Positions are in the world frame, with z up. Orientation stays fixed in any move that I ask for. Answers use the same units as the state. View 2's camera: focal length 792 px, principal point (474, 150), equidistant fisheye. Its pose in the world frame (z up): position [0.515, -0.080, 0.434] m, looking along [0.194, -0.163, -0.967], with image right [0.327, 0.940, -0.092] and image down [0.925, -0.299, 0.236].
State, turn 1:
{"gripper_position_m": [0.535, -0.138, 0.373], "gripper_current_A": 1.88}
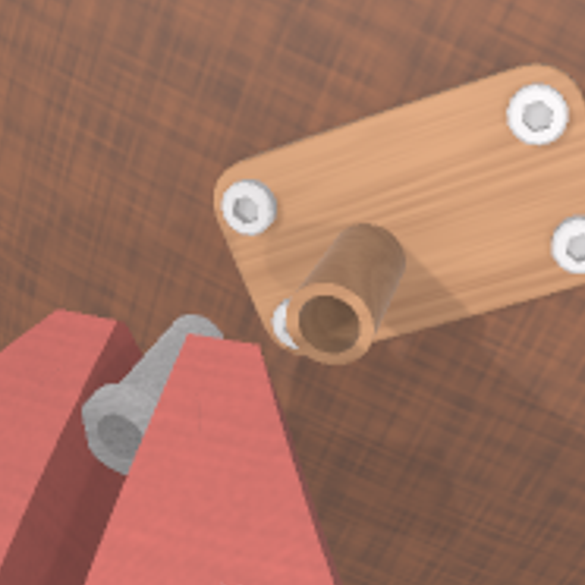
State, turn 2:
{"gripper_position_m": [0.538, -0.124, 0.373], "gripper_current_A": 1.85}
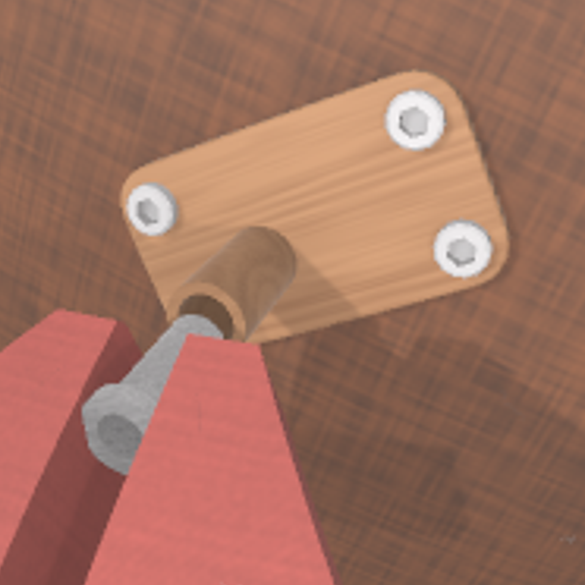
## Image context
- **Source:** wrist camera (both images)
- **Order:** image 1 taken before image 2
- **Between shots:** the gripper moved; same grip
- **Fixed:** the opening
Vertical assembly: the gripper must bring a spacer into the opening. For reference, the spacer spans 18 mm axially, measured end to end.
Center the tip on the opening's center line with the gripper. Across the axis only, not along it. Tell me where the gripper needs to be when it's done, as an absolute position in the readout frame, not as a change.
[0.537, -0.124, 0.373]

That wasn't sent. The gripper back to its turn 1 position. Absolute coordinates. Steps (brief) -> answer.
Now at [0.538, -0.124, 0.373]
Move by [-0.003, -0.014, 0.000]
x: 0.538 - 0.003 = 0.535
y: -0.124 - 0.014 = -0.138
z: 0.373 + 0.000 = 0.373
So: [0.535, -0.138, 0.373]
